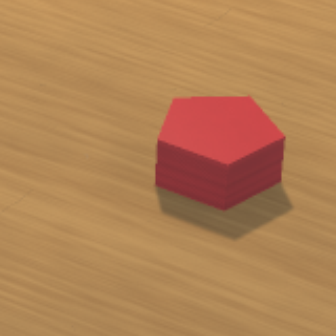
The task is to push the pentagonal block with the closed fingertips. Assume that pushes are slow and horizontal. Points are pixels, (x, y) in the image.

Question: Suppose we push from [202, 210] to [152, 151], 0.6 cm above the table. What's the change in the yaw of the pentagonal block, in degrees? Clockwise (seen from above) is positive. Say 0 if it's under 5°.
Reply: 47
